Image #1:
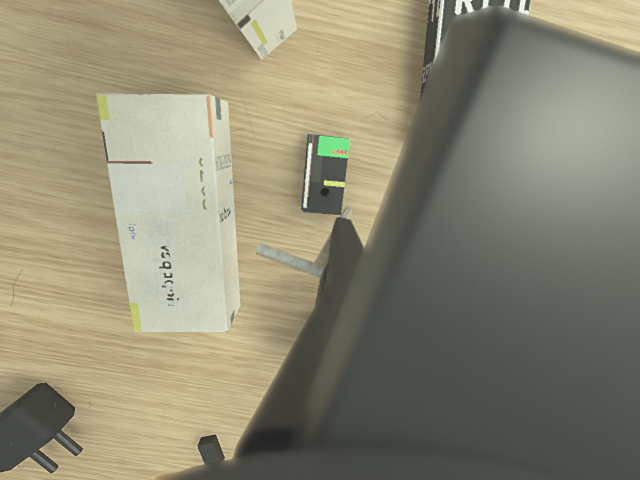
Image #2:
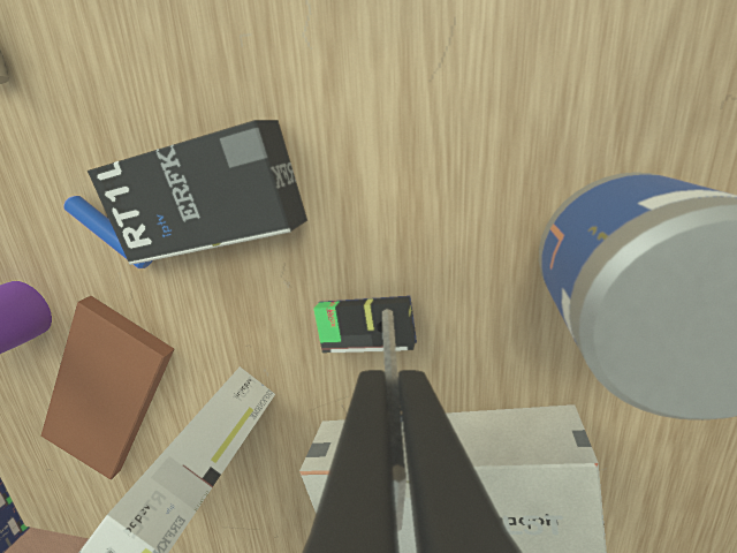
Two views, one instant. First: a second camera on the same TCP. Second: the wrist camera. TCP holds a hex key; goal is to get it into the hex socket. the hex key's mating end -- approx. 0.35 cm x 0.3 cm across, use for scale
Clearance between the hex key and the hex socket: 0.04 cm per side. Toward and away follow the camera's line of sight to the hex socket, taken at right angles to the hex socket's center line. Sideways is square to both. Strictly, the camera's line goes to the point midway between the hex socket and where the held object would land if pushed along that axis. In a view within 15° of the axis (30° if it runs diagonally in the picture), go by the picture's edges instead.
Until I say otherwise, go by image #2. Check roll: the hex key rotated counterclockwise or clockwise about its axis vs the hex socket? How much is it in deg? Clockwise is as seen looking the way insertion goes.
Hard to tell from this view: probably between 28° clockwise and 1° counterclockwise. A closer look or another angle would help.
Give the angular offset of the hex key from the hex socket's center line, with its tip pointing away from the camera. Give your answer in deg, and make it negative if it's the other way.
-11
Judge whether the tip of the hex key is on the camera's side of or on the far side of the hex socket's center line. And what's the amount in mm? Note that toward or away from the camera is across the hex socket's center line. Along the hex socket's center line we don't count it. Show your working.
Tip at x=387, y=313, hex socket at x=382, y=327
Gap along the axis ≈ 10.9 mm
Pushed straight in, it lands at x=393, y=300
Its miss has a component of 29.0 px towards the camera
Scale that way ≈ 2.8 px/mm
Offset = 29.0 / 2.8 = 10.4 mm
Final answer: Camera's side, 10.4 mm
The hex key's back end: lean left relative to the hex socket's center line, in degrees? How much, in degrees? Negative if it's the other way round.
-17
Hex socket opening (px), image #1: x=324, y=192
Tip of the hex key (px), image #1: x=348, y=210
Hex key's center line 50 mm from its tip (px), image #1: x=316, y=270
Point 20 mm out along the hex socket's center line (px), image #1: x=329, y=200
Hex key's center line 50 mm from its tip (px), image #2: x=397, y=478
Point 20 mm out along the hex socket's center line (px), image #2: x=369, y=356
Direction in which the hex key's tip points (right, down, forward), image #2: [0.00, -0.55, 0.84]
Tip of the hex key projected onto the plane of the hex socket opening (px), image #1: x=344, y=205
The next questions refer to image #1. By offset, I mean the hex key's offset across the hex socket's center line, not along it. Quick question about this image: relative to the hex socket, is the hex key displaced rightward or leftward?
It's displaced rightward.
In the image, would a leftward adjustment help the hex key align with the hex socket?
Yes
